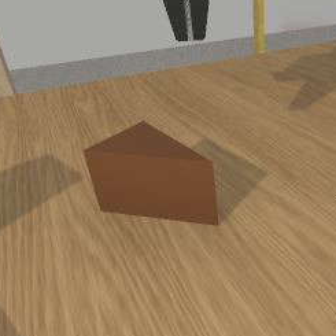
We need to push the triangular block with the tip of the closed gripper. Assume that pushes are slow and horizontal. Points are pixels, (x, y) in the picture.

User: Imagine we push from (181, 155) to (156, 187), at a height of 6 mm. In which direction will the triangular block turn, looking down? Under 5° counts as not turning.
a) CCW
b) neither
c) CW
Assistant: a
